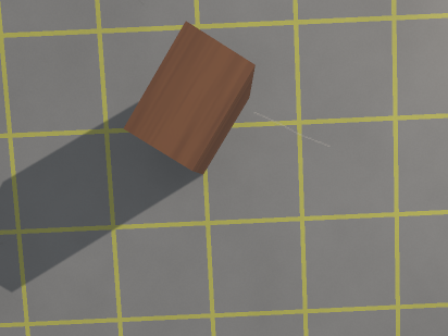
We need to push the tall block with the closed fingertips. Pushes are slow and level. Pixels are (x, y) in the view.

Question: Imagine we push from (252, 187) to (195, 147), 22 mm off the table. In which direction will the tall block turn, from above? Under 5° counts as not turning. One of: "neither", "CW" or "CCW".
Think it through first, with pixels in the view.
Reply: In the view, it goes mostly left.
The center of mass is at (196, 110). Projected to the push's height, it's at (198, 115).
The push's line passes below the center of mass.
Pushing left, below the center of mass, turns it clockwise.
Answer: CW
